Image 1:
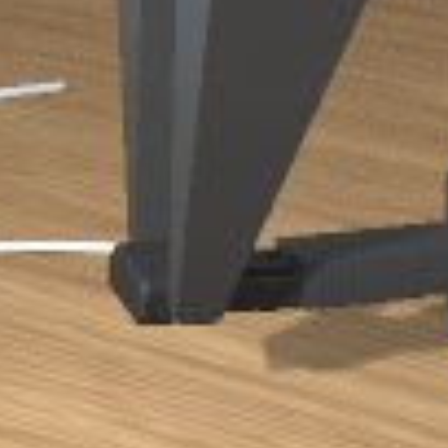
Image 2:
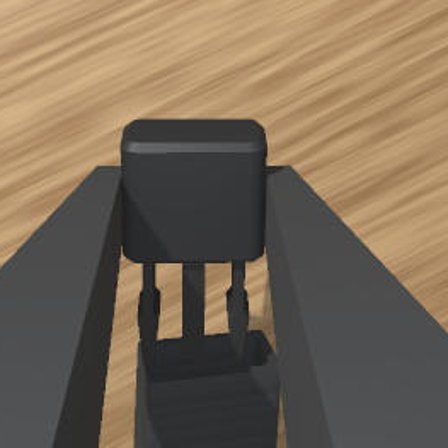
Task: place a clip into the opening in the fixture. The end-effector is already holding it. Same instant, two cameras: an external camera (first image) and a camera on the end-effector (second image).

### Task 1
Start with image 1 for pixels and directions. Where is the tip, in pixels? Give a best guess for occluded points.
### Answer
(288, 277)
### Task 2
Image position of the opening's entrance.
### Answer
(289, 274)
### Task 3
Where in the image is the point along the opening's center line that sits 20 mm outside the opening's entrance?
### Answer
(196, 283)
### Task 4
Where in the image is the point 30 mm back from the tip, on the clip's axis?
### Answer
(149, 282)
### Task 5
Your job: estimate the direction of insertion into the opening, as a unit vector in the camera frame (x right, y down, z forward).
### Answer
[0.88, -0.05, 0.47]
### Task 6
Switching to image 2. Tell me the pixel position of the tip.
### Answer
(193, 348)
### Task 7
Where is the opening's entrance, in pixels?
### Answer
(208, 354)
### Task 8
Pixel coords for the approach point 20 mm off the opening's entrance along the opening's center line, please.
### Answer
(215, 229)
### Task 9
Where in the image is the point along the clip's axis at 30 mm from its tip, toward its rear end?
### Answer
(193, 166)
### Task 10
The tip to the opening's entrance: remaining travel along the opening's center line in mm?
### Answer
1 mm
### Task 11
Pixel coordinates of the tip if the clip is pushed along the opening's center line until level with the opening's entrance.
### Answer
(192, 356)
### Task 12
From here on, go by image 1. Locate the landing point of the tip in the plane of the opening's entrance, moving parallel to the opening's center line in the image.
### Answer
(293, 277)
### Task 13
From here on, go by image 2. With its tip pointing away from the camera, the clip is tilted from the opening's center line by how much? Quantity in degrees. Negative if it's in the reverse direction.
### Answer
+6
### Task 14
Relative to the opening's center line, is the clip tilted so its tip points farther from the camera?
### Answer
yes
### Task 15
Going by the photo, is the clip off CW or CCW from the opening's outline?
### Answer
It's off 13° CW.
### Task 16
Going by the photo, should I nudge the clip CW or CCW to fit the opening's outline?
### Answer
Nudge it 13° CCW.
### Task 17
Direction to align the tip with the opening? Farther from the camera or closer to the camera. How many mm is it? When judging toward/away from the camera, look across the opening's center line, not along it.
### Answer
farther, 1 mm
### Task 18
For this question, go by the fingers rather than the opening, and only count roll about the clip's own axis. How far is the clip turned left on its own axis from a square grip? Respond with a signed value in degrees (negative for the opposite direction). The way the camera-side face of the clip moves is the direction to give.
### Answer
0
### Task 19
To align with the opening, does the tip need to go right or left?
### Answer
right
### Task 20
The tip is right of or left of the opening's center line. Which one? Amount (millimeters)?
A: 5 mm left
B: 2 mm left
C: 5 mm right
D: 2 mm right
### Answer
B
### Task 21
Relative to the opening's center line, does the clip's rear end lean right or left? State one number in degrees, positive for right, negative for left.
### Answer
-2
